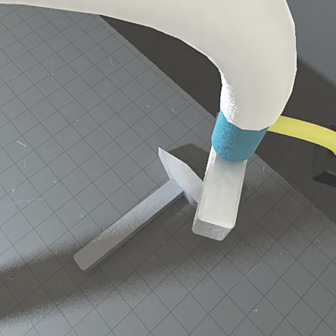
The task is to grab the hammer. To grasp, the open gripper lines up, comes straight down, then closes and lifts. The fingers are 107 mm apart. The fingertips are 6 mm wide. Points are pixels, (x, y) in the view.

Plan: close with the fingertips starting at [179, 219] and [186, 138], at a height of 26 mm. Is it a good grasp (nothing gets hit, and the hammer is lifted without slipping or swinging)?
No
